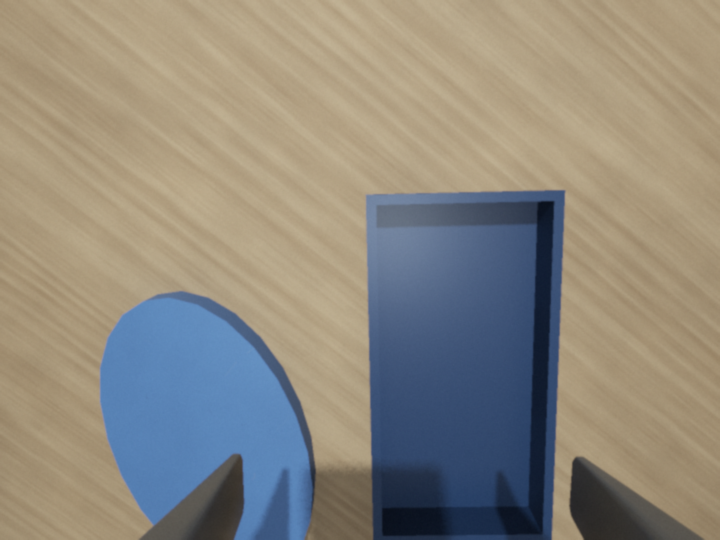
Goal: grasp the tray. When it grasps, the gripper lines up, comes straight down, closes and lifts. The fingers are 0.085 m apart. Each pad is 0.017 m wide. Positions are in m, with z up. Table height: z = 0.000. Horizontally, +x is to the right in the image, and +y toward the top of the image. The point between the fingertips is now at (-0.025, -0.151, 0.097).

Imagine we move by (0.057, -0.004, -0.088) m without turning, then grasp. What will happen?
It's held firmly, and lifts cleanly.

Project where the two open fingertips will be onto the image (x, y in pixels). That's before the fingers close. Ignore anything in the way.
(425, 375) and (624, 376)

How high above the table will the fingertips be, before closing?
0.010 m

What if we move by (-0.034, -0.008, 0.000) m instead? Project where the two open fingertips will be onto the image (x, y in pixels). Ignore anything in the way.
(117, 506) and (439, 509)

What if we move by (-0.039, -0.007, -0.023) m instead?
(136, 459) and (410, 461)

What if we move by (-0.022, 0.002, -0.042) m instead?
(210, 404) and (458, 406)

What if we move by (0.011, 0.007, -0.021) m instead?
(295, 419) and (579, 421)

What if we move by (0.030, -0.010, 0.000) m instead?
(357, 516) and (683, 519)

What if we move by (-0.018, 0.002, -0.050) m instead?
(228, 396) and (465, 397)
